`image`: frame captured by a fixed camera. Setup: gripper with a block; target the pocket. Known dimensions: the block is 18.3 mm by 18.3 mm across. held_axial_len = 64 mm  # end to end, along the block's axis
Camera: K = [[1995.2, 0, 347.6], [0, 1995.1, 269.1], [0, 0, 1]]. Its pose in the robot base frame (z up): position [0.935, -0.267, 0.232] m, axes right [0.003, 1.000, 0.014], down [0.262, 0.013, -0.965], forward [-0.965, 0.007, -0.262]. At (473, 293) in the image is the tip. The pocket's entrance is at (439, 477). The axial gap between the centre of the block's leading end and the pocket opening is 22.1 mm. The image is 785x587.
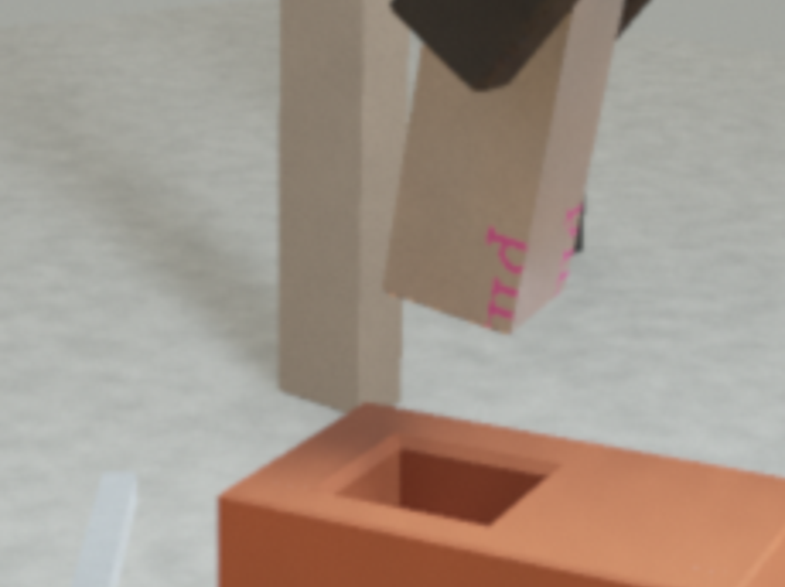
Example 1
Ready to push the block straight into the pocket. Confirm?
No. Tilt the block's back end 7.7° left and 8.5° away from the camera, pivoting on its tip. Shift the block 3.7 mm left and 9.5 mm toward the camera. Then push it straight in.
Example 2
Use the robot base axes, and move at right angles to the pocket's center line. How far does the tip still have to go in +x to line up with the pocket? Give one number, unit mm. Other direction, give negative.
+9.2
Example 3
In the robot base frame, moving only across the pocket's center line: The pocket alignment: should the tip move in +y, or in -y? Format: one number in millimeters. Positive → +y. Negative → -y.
-4.3
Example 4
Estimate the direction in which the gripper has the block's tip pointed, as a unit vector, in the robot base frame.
[-0.16, -0.12, -0.98]
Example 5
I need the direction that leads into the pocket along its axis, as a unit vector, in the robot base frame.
[0.00, 0.00, -1.00]
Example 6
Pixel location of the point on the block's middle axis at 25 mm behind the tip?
(506, 115)
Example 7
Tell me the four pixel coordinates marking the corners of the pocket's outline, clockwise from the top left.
(326, 488), (400, 437), (549, 465), (483, 521)
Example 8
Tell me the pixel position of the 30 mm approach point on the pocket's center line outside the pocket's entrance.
(446, 252)
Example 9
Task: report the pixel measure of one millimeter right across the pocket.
7.7
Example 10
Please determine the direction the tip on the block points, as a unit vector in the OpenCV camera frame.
[-0.14, 0.90, 0.41]
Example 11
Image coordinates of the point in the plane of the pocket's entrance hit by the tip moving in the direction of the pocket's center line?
(468, 452)
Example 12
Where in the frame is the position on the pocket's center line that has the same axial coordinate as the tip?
(444, 313)
